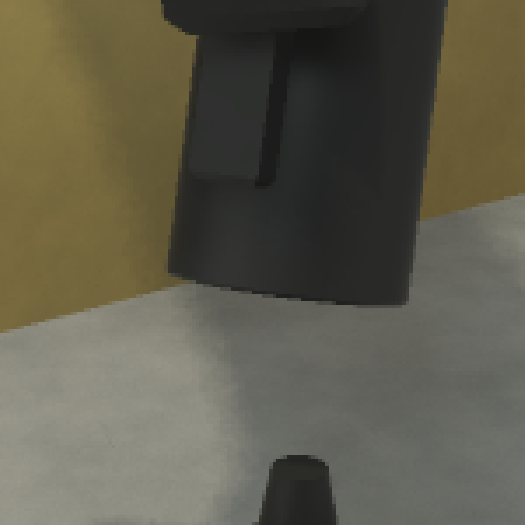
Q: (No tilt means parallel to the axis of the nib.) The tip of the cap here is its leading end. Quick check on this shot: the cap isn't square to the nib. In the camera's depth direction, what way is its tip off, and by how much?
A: Toward the camera, 13°
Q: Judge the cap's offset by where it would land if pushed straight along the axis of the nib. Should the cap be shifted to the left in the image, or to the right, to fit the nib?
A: It should be shifted to the right.
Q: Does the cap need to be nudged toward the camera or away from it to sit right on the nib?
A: Toward it
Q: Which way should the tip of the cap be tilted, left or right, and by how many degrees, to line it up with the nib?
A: Right, 6 degrees
